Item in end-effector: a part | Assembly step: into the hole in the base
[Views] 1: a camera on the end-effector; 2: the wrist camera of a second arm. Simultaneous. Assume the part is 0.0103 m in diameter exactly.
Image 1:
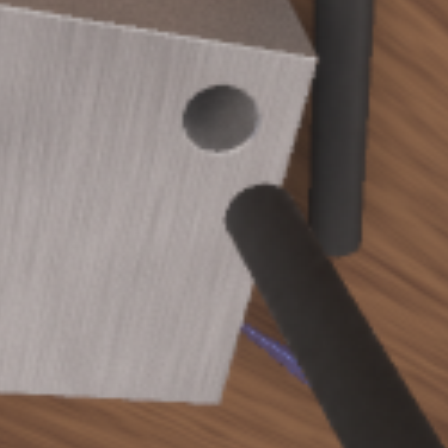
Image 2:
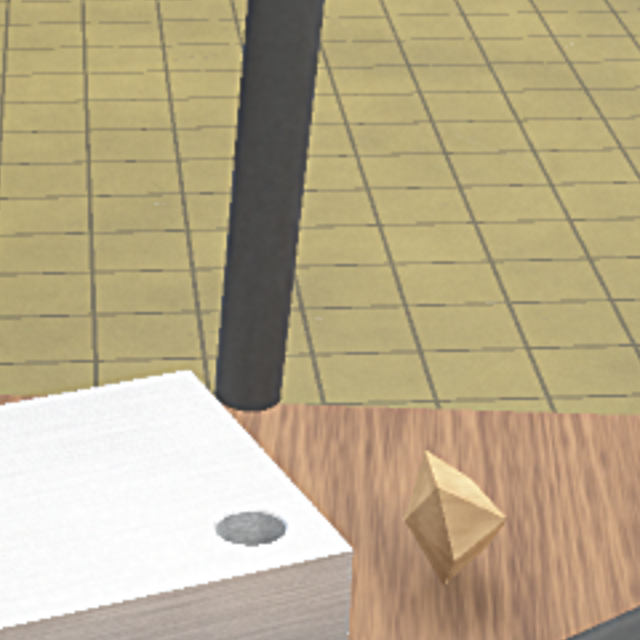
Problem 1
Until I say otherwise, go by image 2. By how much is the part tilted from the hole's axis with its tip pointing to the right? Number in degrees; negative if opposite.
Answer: -4

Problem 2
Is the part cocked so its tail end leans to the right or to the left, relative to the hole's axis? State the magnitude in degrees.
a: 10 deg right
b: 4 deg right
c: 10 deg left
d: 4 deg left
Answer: b

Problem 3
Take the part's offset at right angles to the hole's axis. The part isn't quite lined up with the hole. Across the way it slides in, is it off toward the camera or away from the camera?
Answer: toward

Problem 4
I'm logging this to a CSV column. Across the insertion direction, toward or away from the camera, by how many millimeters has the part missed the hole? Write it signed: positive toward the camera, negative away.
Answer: 1.8

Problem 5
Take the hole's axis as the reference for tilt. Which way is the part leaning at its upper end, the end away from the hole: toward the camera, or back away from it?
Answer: Toward the camera

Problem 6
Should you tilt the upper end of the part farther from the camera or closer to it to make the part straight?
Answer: farther
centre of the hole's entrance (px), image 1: (220,120)
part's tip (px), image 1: (260,215)
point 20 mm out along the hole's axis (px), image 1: (247,191)
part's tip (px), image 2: (247,394)
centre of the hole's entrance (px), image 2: (250,526)
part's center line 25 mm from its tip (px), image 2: (262,237)
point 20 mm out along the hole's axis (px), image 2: (252,412)
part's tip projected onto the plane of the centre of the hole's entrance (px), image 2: (245,532)
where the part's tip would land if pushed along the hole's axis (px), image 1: (227,130)
